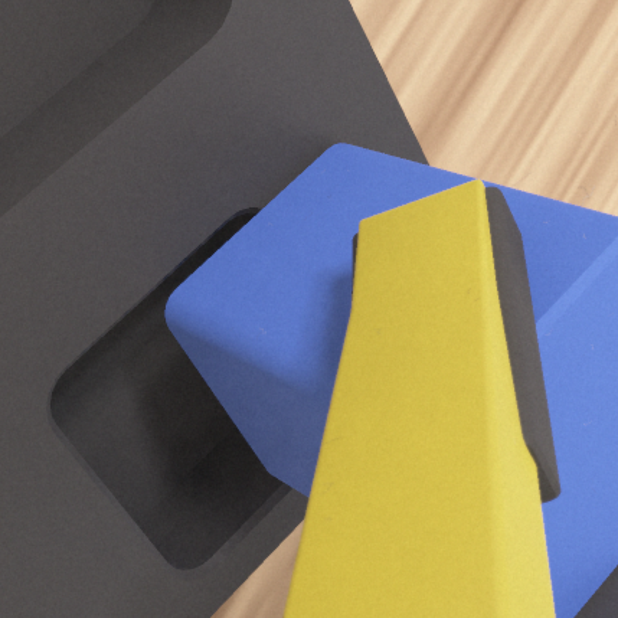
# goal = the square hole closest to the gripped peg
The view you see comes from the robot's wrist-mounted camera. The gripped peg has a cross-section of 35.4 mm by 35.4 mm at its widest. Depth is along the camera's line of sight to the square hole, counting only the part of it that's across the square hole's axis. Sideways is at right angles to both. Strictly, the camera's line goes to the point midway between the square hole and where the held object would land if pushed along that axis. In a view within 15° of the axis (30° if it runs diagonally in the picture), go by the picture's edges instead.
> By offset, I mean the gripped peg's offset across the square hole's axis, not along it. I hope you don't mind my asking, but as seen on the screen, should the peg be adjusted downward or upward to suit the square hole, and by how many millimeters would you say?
Downward, 15.4 mm
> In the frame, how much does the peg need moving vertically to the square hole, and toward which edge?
15.4 mm, toward the bottom edge
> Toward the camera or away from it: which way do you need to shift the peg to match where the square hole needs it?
Toward
